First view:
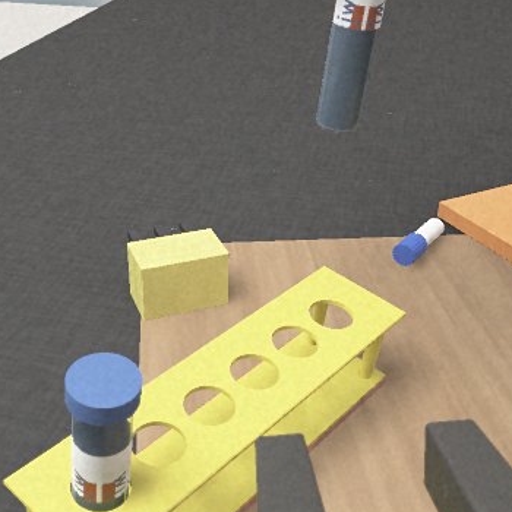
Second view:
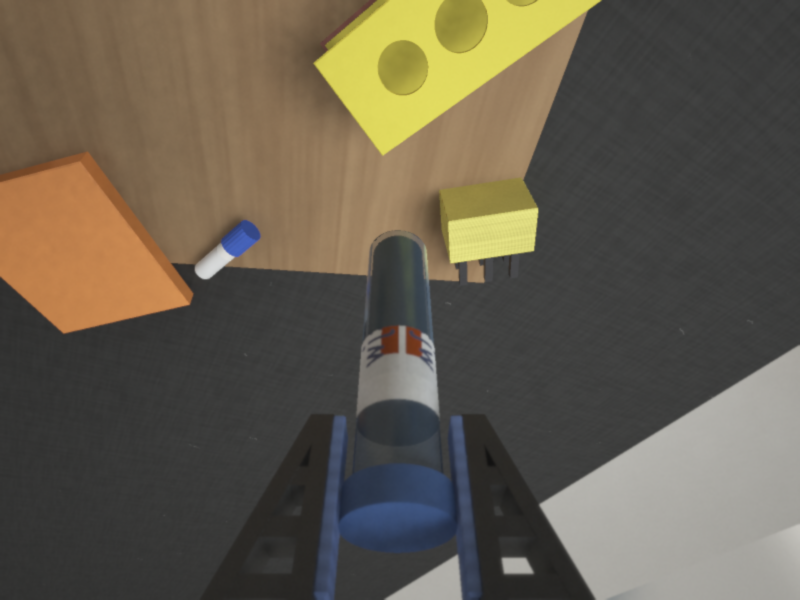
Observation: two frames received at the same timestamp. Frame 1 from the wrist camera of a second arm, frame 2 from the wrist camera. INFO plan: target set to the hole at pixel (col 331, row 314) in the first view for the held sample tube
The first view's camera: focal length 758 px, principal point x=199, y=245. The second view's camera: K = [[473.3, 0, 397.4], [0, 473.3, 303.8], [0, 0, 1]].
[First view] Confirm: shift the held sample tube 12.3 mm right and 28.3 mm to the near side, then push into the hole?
No. Tilt the held sample tube's back end 4 deg to the near side, pivoting on its tip. Then make that move, and slide it straight in.
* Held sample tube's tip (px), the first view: x=337, y=125
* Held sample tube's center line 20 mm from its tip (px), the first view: x=348, y=66
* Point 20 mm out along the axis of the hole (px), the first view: x=343, y=266
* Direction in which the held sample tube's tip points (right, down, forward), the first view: [-0.08, 0.85, 0.51]
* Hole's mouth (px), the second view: x=402, y=68
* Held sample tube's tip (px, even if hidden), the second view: x=397, y=252
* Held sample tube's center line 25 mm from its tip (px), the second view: x=397, y=322
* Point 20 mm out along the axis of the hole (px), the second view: x=403, y=85
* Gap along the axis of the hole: 54.4 mm
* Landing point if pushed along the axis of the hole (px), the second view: x=397, y=167
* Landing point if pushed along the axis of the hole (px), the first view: x=307, y=259
